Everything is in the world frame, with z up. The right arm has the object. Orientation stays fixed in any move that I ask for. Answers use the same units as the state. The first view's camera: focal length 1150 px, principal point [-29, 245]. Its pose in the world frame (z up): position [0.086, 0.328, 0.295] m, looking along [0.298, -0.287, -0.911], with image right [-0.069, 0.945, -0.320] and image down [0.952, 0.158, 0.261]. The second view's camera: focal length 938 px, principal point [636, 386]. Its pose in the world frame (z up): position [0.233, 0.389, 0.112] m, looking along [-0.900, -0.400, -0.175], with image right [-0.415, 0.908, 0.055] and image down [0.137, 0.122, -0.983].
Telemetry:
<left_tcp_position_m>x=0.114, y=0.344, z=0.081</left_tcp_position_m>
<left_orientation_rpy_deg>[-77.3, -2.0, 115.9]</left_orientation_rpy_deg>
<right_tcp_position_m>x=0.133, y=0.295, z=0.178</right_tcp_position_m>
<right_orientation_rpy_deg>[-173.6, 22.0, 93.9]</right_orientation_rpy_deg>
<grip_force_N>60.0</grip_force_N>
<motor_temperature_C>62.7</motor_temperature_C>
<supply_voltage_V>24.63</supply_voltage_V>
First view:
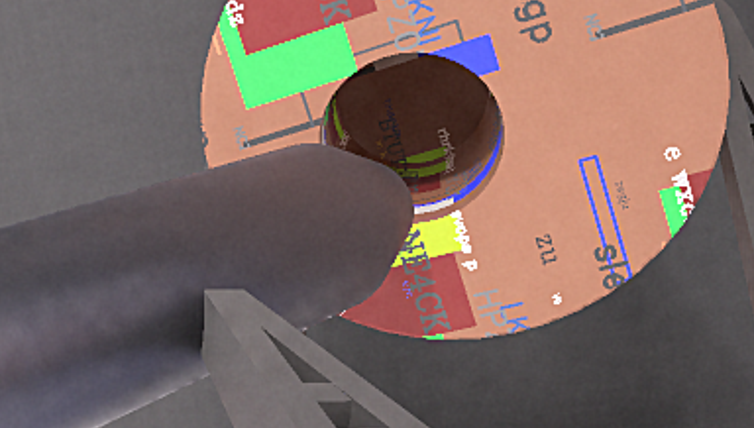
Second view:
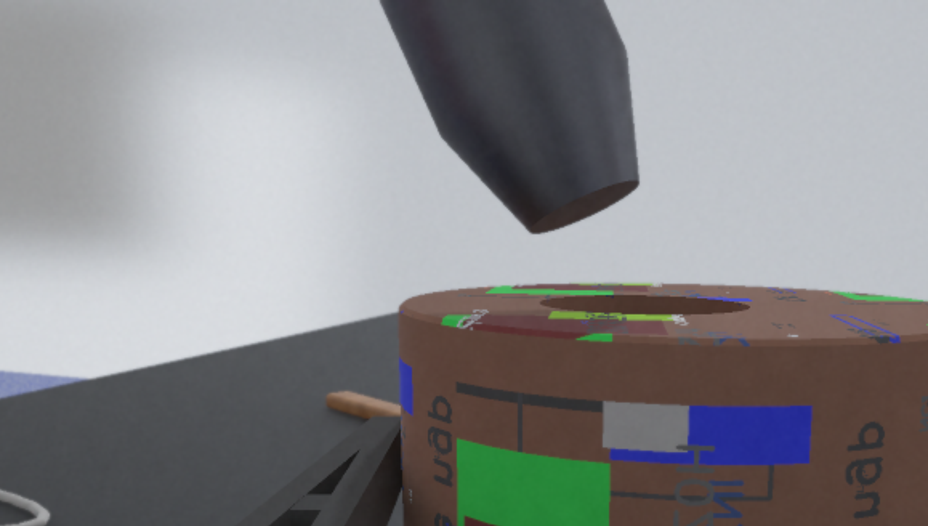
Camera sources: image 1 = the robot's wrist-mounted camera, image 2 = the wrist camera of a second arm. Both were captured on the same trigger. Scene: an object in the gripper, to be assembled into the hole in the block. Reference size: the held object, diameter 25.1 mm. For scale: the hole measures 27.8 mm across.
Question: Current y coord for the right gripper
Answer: 0.295
